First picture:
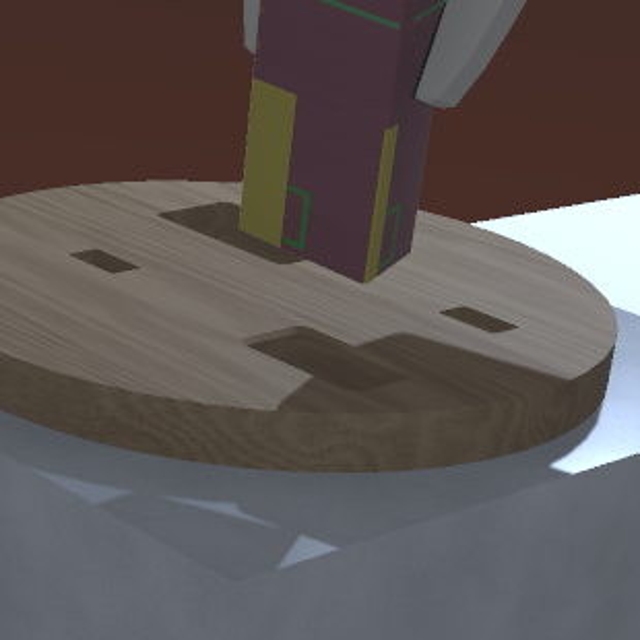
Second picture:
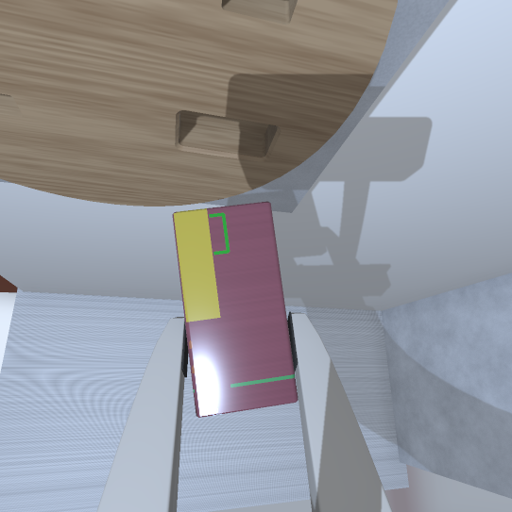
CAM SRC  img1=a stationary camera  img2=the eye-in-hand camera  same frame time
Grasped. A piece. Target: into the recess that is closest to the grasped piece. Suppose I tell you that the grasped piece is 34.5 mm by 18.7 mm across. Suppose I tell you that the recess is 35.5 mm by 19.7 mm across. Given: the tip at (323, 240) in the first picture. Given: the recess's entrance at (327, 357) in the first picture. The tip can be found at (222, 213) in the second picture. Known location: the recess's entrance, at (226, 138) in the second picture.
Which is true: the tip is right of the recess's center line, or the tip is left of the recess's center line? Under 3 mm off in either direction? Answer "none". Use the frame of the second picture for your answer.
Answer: none
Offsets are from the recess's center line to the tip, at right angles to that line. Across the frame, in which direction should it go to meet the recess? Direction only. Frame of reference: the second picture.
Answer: right
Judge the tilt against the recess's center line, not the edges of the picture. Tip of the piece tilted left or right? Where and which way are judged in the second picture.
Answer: Left
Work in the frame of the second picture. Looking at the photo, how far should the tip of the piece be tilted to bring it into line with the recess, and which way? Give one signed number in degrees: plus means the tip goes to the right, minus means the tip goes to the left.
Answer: 8.4°
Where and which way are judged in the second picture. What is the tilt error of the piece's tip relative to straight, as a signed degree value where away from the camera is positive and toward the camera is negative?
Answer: -12.4°
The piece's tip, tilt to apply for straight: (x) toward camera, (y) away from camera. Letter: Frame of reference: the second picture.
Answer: y
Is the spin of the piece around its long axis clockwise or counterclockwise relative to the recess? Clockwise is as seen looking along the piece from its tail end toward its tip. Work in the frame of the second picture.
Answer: Counterclockwise
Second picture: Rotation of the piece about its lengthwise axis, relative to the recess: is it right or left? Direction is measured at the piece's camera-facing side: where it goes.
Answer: Left
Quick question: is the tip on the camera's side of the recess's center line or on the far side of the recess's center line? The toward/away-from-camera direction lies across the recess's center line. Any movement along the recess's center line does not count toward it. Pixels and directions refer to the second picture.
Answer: Far side
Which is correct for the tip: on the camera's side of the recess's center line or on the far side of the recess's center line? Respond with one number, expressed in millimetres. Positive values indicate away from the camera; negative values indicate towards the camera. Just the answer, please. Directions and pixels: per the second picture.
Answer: 5.7
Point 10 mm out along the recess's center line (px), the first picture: (332, 315)
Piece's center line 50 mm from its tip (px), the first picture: (349, 33)
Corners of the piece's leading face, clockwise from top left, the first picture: (239, 229), (285, 198), (409, 252), (364, 285)
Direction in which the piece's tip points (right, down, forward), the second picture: [-0.13, -0.99, 0.07]
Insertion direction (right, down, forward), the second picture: [-0.01, -0.95, 0.30]
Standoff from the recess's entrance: 28.4 mm
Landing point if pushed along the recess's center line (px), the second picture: (224, 148)
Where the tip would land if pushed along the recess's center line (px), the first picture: (308, 361)
